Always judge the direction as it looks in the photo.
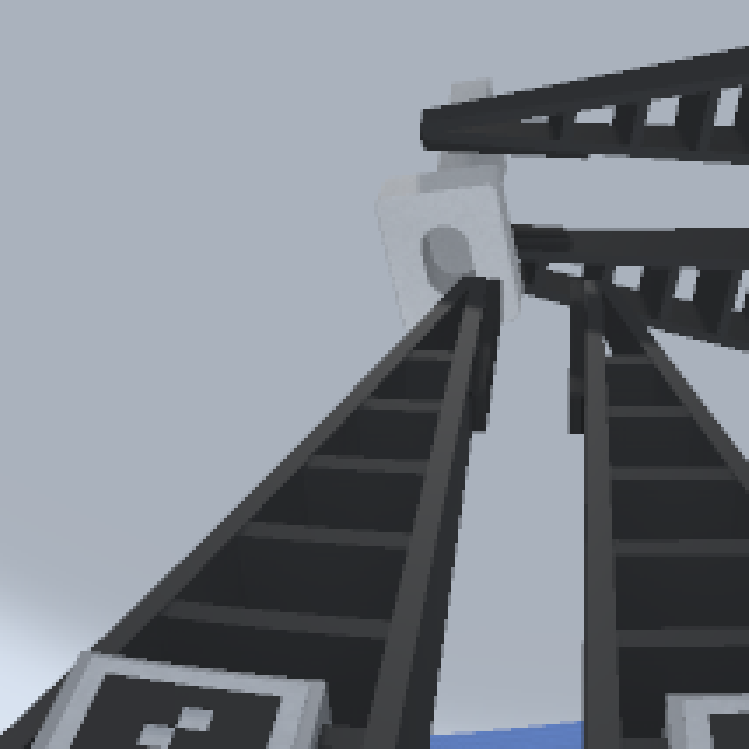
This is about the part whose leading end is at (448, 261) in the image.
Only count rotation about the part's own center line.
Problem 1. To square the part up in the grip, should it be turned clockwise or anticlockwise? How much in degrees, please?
19° clockwise
